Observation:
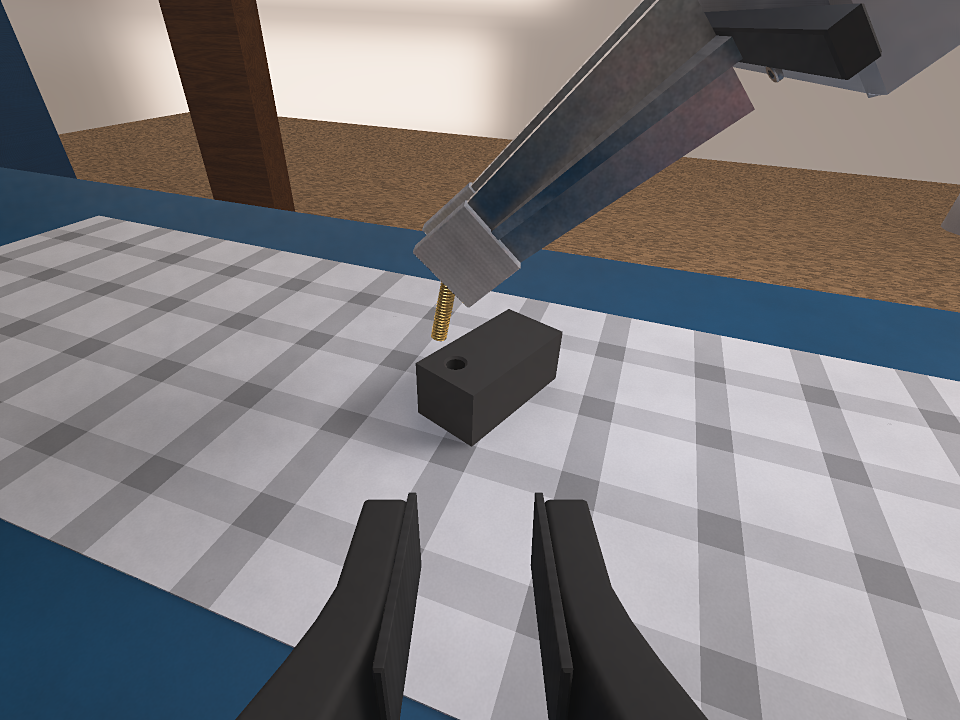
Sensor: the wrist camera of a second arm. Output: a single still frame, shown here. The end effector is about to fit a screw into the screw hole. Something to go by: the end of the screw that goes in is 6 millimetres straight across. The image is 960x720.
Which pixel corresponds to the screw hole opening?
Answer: (455, 362)
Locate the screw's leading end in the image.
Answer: (438, 337)
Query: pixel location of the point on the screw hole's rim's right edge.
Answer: (465, 362)
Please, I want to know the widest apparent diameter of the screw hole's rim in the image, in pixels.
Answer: 19 px
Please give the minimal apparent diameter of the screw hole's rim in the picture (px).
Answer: 11 px
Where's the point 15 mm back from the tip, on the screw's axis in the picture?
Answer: (445, 301)
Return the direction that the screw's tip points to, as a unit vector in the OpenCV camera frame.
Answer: [-0.21, 0.84, 0.50]
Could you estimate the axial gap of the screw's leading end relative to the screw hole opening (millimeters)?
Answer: 14.2 mm
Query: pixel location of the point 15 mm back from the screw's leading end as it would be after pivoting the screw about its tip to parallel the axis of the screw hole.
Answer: (437, 301)
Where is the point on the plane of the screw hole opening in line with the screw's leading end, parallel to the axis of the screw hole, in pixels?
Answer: (439, 368)
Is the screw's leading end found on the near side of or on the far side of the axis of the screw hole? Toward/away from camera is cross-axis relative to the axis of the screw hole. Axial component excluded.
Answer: Near side
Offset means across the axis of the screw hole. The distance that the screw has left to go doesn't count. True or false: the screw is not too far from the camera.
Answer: True
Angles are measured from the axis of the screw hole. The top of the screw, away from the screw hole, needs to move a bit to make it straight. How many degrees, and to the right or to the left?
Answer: 10° to the left
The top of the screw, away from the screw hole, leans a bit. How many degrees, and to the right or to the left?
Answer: 10° to the right
